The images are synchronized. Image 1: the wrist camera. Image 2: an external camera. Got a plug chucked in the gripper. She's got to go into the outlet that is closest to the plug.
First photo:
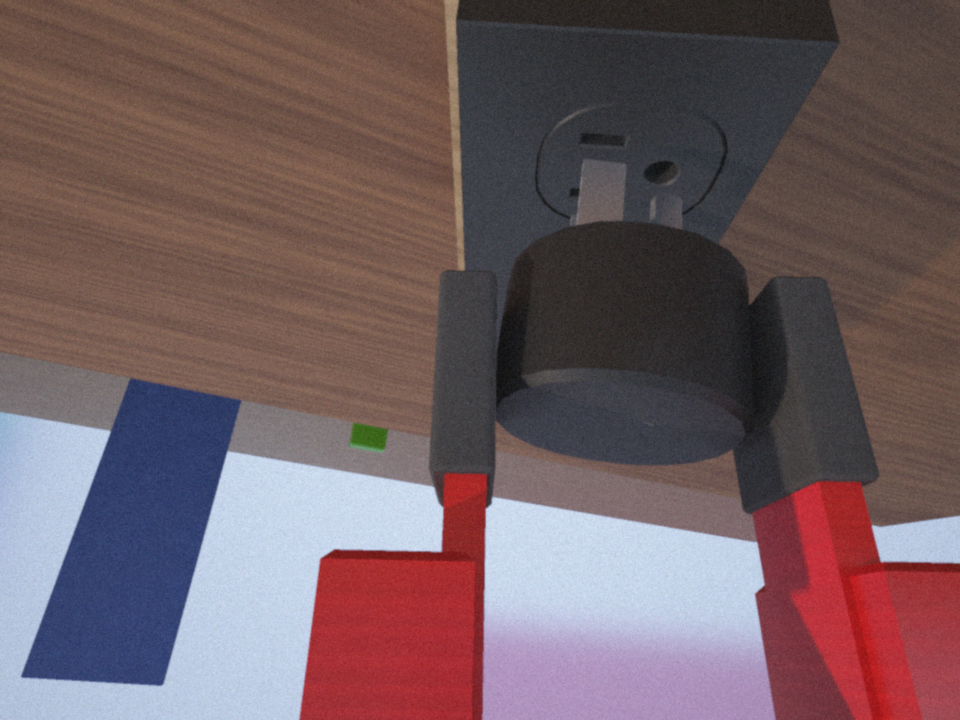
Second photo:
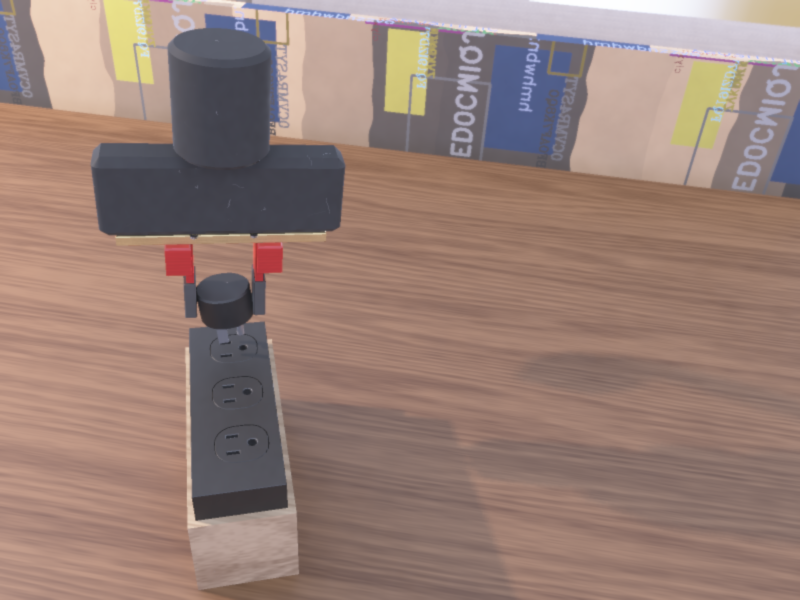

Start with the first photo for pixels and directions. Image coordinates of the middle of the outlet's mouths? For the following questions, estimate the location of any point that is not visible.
x=626, y=172
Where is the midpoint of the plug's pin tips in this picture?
x=629, y=196
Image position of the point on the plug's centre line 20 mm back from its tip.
x=622, y=303
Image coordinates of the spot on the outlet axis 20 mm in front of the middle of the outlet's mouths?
x=629, y=270
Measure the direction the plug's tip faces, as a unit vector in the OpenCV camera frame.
[0.16, -0.89, 0.43]
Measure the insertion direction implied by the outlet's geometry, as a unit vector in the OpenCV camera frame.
[0.08, -0.90, 0.43]
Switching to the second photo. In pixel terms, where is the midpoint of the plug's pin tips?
x=231, y=335
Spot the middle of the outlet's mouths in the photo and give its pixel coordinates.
x=233, y=348
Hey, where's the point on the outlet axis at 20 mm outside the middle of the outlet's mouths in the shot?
x=231, y=324
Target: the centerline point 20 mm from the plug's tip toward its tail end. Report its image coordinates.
x=227, y=311
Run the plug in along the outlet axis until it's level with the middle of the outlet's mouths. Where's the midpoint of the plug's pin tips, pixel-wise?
x=232, y=344
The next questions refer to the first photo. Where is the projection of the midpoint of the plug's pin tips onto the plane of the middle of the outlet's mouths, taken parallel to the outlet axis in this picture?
x=627, y=156
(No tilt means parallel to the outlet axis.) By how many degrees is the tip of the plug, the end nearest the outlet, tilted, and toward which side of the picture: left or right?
4° to the right
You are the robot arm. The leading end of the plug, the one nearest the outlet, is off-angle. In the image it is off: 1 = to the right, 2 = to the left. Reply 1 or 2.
1
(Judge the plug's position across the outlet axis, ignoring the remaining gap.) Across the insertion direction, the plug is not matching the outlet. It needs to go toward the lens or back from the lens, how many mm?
Back from the lens, 3.5 mm.
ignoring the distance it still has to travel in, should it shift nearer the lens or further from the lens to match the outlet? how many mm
further from the lens, 3.5 mm
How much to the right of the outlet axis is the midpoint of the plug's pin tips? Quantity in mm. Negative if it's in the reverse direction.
+0.3
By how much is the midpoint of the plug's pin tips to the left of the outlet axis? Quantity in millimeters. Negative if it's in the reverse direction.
-0.3
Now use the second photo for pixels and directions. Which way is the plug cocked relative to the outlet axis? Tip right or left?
Right
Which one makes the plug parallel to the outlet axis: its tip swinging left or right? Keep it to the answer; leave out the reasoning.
Left
